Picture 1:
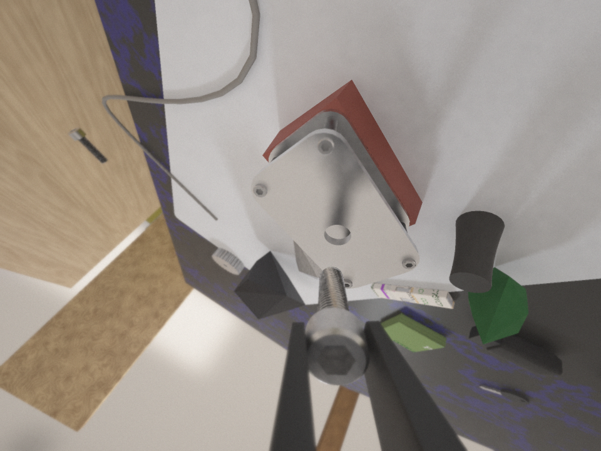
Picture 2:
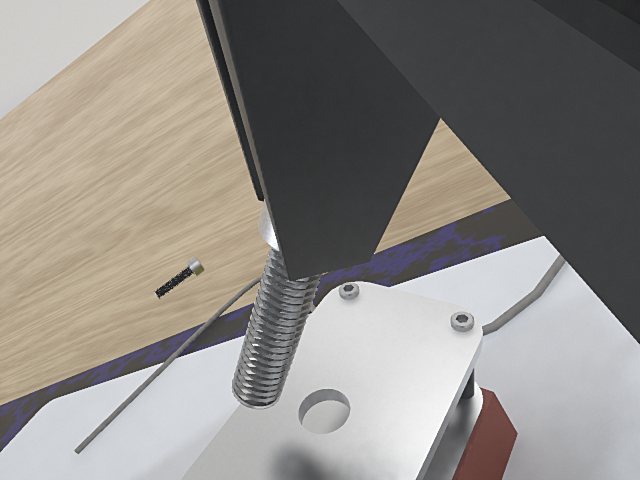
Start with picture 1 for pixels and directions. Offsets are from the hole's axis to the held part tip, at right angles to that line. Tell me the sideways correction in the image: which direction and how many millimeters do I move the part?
Right, 0.9 mm
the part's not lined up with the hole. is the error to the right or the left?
to the left
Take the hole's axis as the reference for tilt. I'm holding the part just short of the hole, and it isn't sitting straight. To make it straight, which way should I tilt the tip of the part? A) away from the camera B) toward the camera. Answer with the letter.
B
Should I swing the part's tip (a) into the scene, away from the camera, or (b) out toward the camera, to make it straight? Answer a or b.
b
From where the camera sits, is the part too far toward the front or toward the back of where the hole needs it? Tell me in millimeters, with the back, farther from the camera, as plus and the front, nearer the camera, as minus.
+11.8 mm
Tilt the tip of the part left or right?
Right
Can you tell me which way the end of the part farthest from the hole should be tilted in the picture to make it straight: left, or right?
Left
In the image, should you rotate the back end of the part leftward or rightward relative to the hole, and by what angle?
Leftward, 4°
